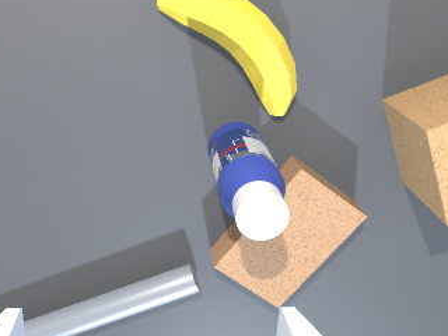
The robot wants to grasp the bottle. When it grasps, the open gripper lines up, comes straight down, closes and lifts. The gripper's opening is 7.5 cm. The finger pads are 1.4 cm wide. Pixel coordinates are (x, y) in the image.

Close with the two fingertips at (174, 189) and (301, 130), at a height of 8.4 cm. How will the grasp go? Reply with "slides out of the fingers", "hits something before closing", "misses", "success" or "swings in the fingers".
misses
